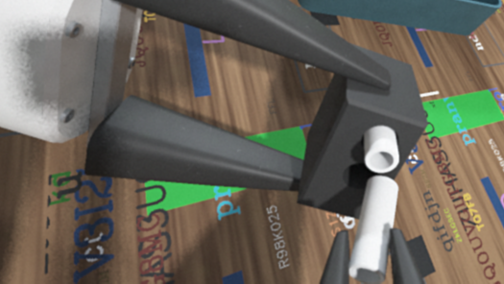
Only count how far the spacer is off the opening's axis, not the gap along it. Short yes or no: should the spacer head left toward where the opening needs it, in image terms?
Yes

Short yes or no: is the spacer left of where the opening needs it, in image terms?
No

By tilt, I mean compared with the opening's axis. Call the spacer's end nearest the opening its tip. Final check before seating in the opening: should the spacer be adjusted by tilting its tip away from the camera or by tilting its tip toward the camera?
It should be adjusted by tilting its tip 6° away from the camera.

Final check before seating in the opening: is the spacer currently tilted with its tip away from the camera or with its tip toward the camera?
It is tilted with its tip 6° toward the camera.

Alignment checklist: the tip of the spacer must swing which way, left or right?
left

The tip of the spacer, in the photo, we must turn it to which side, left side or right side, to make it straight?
left
